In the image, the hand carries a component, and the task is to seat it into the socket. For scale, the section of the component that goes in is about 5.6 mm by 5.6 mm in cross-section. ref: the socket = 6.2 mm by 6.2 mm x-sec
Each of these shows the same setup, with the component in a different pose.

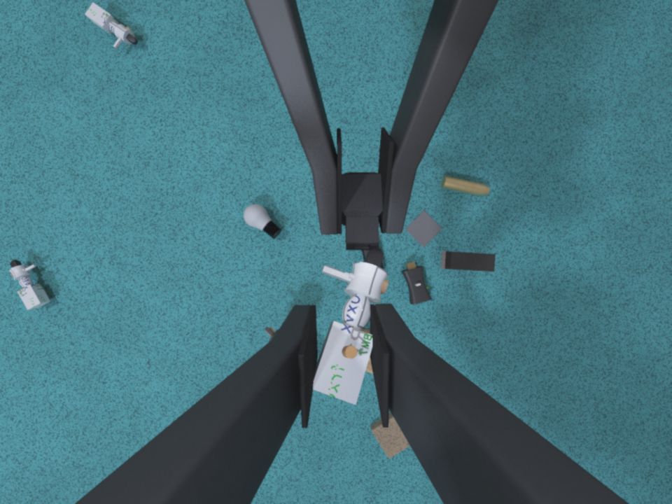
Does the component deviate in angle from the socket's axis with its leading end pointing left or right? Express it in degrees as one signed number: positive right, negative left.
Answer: 19
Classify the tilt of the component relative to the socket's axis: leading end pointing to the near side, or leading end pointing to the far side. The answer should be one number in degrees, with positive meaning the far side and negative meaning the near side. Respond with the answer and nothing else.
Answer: 10
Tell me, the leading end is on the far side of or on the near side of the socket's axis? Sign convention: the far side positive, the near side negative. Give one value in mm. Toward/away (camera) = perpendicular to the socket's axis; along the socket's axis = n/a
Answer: 1.3

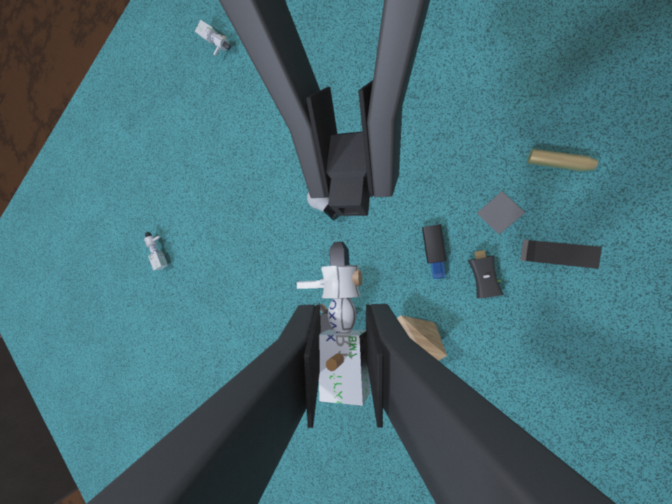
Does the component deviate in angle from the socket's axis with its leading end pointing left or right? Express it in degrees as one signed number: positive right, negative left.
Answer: -9
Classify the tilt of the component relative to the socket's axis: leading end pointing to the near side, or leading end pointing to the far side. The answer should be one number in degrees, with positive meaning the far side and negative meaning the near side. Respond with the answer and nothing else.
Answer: -5
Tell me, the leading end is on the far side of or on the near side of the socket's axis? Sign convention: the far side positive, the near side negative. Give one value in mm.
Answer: 0.4
